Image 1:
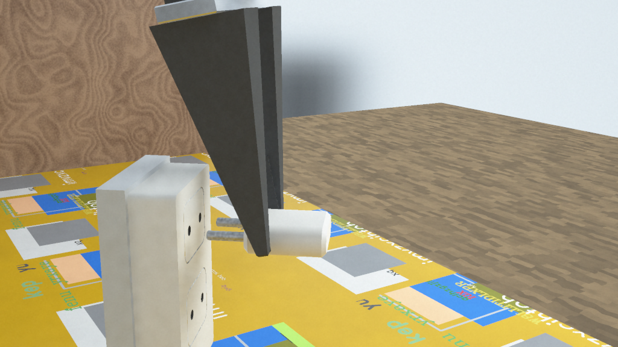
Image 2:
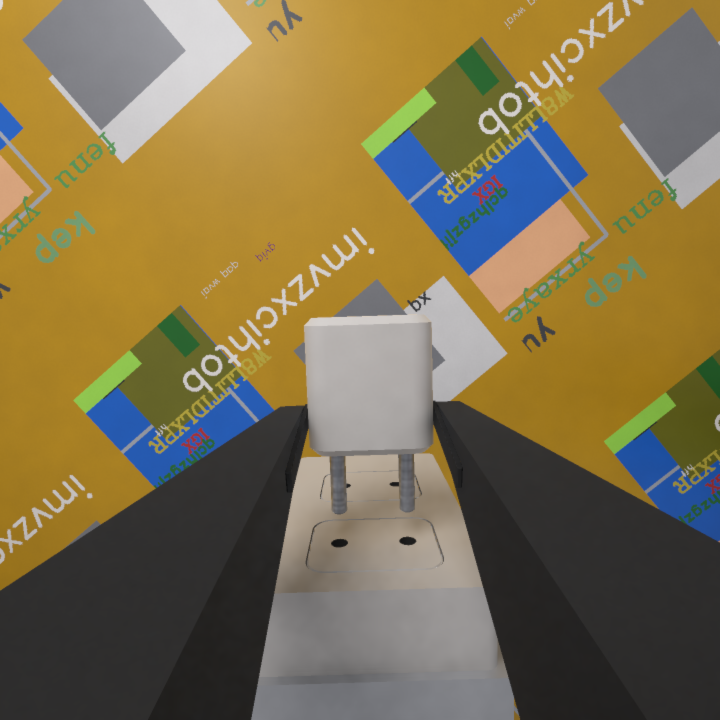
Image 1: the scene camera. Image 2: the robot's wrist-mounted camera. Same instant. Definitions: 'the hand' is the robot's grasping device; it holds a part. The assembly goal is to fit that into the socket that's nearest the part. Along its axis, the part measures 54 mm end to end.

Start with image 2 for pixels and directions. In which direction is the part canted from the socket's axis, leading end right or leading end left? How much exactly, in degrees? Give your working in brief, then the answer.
Leading end at [373, 510]
50 mm back along its center line: [367, 332]
If it were straight, that would be at [367, 332]
The difference has a component of 0.0 px left
At about 3.72 px/mm, that's 0.0 / 3.72 = 0.0 mm
Its tail end leans asin(0.0 / 50) = 0° that way
Answer: 0 deg
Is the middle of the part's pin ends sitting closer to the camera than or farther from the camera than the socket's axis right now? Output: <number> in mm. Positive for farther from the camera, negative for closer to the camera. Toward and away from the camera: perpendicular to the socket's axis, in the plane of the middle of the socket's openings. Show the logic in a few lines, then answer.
Image 2: leading end at [373, 510], socket at [373, 541]
Image 1: leading end at [212, 228], socket at [194, 223]
Let g be the gap along the axis, d the offset away from image 2's camera, and s the offset to the right in image 2
s ≈ 0.2 mm
In image 2 it looks 8.1 mm out along the axis: 0.88 g + 0.47 d = 8.1
In image 1 it looks 1.7 mm across the axis (down is positive): 0.95 d + 0.32 s = 1.7
Solving: g = 8.3 mm, d = 1.7 mm
Answer: 1.7
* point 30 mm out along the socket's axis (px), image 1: [258, 226]
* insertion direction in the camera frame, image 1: [-0.99, -0.04, 0.09]
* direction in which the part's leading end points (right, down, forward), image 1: [-0.99, -0.04, 0.09]
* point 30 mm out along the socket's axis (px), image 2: [370, 436]
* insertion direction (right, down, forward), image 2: [0.03, 0.99, 0.10]
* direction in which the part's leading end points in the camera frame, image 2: [0.03, 0.99, 0.10]
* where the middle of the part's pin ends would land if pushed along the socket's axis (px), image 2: [374, 538]
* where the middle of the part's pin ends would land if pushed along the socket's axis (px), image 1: [194, 227]
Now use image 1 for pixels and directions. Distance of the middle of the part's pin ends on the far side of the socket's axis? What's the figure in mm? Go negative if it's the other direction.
0.3
